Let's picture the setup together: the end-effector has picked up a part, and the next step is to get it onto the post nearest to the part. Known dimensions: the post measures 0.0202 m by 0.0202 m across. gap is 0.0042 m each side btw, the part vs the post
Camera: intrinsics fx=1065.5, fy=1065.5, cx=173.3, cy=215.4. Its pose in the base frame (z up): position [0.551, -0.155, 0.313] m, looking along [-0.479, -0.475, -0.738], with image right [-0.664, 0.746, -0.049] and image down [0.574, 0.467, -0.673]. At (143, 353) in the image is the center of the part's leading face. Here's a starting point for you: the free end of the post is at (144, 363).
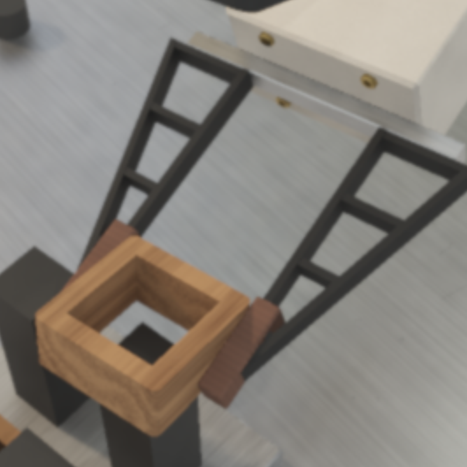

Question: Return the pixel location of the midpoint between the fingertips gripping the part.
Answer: (138, 352)

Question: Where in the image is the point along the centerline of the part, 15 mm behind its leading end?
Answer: (143, 315)

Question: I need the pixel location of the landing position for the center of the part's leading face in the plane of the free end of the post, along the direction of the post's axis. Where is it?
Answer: (144, 362)

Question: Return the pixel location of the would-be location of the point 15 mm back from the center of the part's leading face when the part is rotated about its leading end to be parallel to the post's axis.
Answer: (139, 320)

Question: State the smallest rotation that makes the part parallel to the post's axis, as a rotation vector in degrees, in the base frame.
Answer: [-2, 8, 0]

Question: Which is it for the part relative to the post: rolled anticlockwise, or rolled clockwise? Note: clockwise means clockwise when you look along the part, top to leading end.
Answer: Anticlockwise

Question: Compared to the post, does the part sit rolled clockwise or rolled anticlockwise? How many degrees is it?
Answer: Anticlockwise, 3.8 deg

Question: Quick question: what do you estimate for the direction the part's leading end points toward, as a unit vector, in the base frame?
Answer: [0.13, 0.03, -0.99]

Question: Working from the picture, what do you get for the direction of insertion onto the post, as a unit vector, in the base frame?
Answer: [0.00, 0.00, -1.00]

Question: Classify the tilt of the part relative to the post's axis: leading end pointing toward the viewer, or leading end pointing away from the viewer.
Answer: Toward

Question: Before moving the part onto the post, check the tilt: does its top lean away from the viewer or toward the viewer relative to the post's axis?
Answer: Away

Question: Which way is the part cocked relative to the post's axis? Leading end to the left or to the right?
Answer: Left

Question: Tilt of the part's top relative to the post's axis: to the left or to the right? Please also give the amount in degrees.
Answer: Right, 4.8 deg

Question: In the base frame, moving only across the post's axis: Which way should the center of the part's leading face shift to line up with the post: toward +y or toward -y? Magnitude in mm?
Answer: 0.0 mm
